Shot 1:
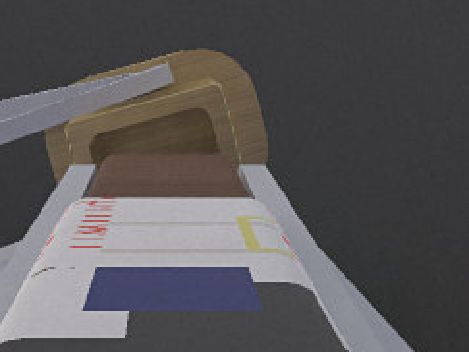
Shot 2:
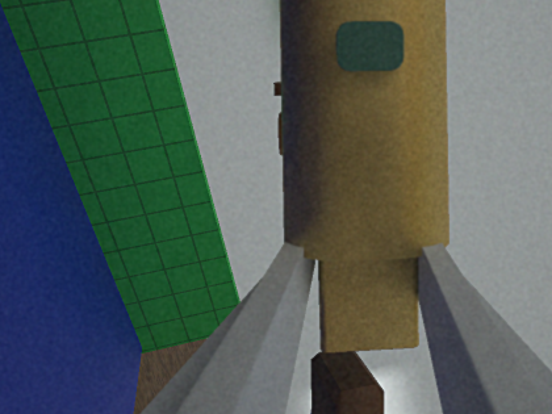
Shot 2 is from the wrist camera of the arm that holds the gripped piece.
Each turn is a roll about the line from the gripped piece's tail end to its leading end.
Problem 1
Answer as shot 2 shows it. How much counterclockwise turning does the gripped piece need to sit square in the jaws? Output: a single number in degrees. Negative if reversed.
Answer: -4
